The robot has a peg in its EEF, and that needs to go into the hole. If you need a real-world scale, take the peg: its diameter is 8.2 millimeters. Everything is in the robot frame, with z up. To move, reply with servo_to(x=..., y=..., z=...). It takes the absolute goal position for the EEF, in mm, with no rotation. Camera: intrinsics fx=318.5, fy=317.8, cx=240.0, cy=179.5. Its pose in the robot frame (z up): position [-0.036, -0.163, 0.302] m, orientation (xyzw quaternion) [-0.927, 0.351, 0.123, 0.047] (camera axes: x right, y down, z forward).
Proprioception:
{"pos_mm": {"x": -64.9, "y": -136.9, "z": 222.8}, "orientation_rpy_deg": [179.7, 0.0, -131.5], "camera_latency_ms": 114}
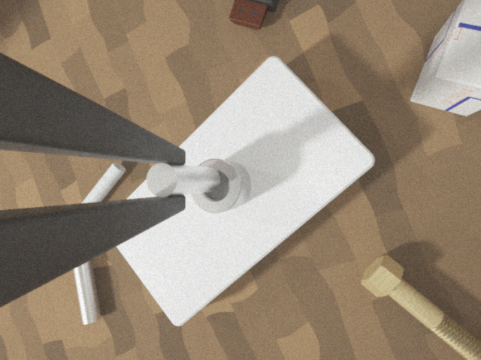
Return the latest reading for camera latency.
114 ms
